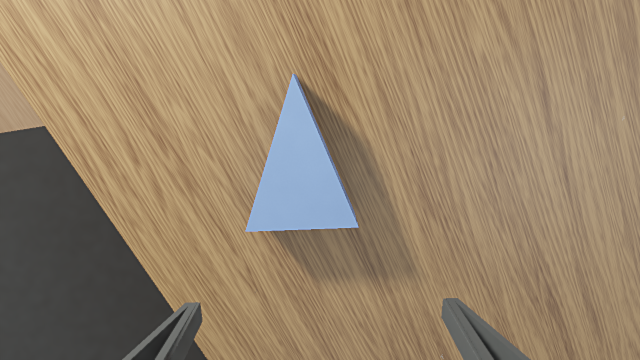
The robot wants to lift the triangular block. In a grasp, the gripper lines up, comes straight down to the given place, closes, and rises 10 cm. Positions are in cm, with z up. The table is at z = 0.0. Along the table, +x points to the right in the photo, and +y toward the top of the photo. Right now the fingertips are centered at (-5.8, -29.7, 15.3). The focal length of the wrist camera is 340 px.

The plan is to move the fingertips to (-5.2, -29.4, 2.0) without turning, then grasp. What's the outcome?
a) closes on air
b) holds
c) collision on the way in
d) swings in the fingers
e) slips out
c

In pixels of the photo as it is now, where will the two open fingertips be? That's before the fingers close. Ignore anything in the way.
(275, 178) and (380, 176)

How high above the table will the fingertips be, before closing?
2.0 cm
